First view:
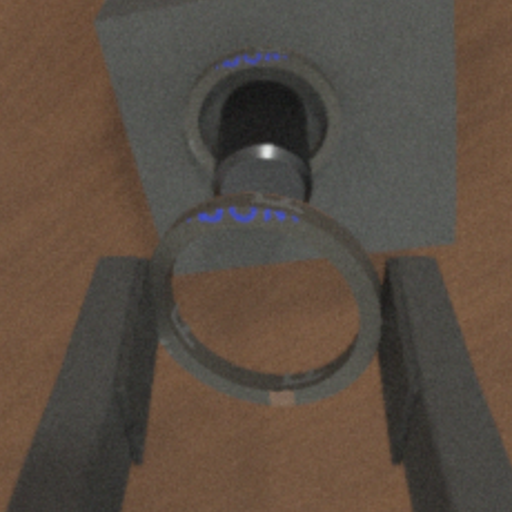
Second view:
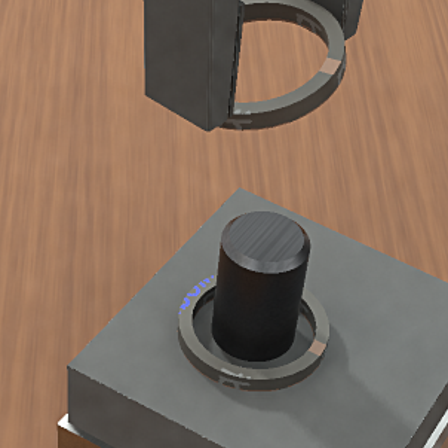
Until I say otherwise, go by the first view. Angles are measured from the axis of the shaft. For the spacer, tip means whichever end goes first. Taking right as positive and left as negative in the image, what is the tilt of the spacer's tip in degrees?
13°
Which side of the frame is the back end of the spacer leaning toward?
Left
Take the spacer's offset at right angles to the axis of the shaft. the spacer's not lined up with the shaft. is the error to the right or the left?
to the right
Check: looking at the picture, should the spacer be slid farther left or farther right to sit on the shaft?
Farther left
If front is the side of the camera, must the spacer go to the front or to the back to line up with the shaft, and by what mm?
To the back, 9.8 mm.
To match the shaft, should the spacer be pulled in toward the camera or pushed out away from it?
Pushed out
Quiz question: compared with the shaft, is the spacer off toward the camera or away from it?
Toward it
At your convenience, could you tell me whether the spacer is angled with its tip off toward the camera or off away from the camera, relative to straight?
Away
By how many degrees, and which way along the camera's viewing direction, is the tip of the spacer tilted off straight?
7° away from the camera
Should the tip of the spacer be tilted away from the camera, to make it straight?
No
